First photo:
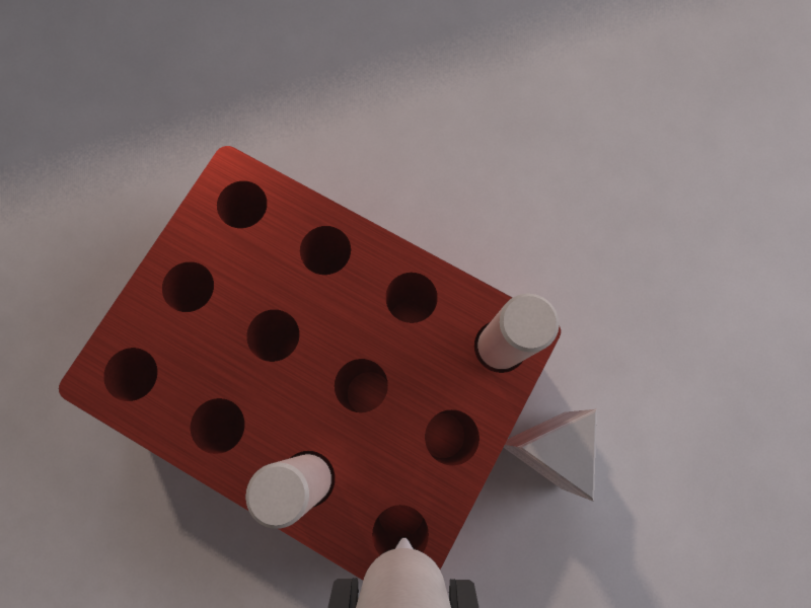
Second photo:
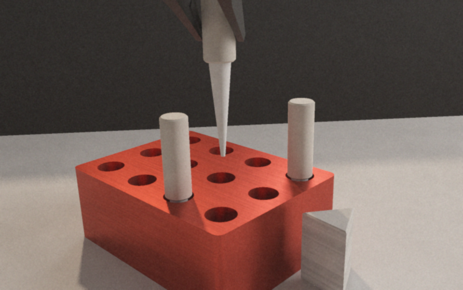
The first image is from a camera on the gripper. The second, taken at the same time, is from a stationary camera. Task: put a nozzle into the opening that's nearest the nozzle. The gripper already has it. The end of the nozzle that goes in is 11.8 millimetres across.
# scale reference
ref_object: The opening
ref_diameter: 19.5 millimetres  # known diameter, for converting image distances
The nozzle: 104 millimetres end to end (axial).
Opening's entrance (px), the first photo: (400, 534)
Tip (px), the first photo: (404, 542)
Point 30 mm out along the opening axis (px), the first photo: (399, 552)
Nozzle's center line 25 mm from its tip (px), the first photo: (404, 561)
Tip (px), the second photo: (223, 155)
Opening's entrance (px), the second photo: (221, 214)
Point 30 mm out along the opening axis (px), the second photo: (219, 165)
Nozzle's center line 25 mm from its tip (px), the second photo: (221, 112)
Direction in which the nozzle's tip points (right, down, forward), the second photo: [0.03, 0.94, 0.34]
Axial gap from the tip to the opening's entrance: 34.6 mm
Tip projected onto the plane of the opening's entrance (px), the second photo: (224, 211)
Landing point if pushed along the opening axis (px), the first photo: (404, 523)
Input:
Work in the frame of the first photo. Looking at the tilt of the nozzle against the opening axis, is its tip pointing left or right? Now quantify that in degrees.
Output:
0°
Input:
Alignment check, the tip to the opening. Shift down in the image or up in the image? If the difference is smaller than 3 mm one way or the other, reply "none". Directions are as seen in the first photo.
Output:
Down
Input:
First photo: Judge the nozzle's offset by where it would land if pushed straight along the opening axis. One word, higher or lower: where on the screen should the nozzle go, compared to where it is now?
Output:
lower
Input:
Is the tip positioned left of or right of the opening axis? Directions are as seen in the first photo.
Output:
Right
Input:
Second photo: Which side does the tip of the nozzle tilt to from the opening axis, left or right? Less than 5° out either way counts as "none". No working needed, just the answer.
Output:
none
